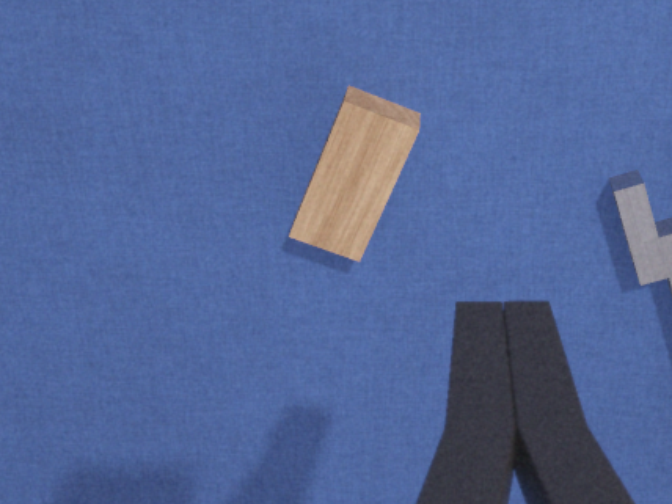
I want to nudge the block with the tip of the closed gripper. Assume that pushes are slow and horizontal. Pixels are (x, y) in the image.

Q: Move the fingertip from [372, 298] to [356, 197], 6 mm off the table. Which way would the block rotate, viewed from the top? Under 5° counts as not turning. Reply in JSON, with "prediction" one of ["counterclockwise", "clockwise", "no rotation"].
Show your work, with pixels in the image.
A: In the image, it goes mostly up.
The center of mass is at [354, 175].
The push's line passes through the center of mass.
Pushing up, through the center of mass, slides it with almost no turn.
Answer: {"prediction": "no rotation"}
